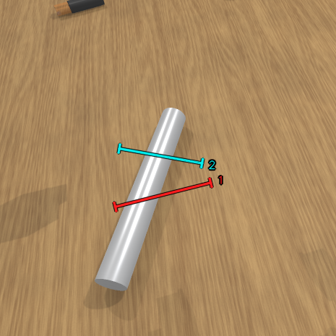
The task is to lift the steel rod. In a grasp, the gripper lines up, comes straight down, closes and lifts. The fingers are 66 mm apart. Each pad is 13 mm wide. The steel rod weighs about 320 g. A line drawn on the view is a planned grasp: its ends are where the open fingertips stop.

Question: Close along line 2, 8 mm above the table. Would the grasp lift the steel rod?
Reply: Yes
